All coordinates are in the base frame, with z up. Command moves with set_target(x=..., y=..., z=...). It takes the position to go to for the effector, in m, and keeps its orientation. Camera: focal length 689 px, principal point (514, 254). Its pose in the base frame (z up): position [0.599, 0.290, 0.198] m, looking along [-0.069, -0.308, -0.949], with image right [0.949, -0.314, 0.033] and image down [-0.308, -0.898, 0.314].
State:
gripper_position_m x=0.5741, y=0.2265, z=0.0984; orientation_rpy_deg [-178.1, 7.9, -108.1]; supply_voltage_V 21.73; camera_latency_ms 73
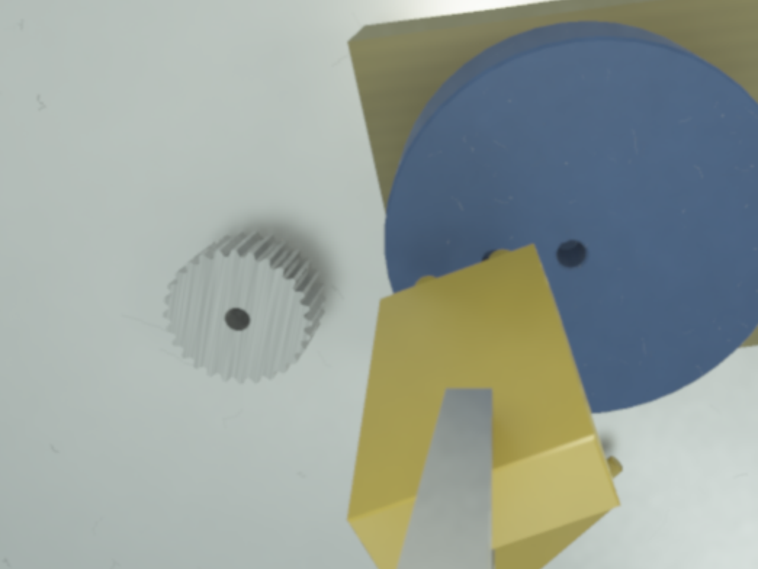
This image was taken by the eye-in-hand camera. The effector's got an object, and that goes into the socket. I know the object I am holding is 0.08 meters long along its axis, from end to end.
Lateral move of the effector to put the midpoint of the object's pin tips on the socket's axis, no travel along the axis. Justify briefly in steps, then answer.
Now at x=0.5741, y=0.2265, z=0.0984
Move by x=0.0173, y=-0.0041, z=-0.0001
x: 0.5741 + 0.0173 = 0.5914
y: 0.2265 - 0.0041 = 0.2224
z: 0.0984 - 0.0001 = 0.0983
Answer: set_target(x=0.5914, y=0.2224, z=0.0983)
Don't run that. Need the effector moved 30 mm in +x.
set_target(x=0.6041, y=0.2265, z=0.0984)
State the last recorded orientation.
[-178.1, 7.9, -108.1]
